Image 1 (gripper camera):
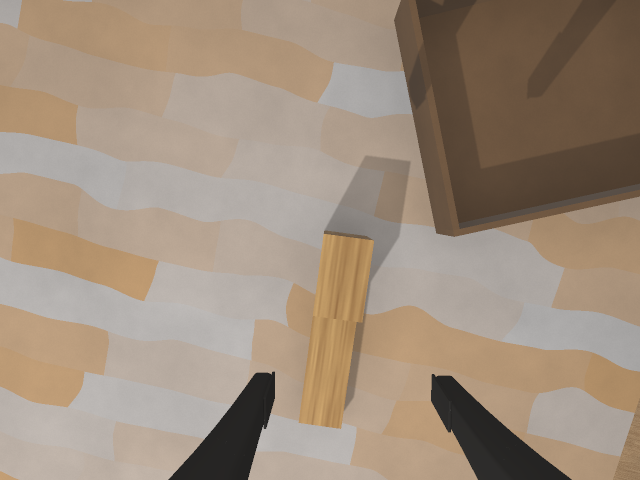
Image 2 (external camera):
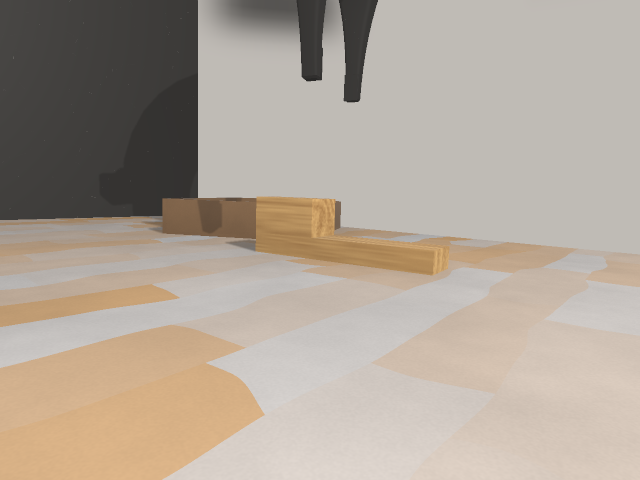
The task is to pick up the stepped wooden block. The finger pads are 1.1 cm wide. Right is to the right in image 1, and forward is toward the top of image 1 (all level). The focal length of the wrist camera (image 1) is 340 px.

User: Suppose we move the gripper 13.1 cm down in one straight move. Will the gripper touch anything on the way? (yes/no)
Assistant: yes

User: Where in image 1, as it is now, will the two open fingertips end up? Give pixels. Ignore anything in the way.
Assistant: (301, 299) and (379, 300)

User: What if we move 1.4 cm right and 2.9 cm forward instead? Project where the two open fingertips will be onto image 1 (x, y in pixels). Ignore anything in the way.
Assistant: (309, 310) and (469, 312)

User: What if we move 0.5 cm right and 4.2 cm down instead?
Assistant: (297, 343) and (415, 345)

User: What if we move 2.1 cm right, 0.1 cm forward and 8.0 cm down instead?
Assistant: (329, 319) and (426, 320)

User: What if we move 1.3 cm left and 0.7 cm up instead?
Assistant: (235, 394) and (400, 397)
